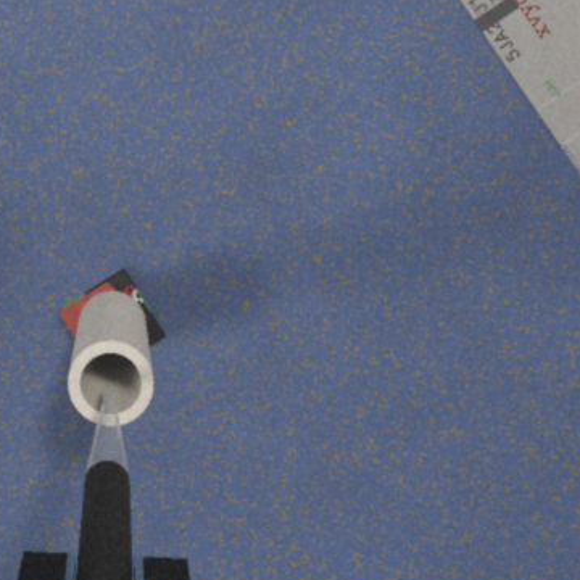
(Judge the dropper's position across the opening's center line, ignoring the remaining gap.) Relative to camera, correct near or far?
Near

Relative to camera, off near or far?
Far

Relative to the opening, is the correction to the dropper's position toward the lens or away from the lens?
Toward the lens
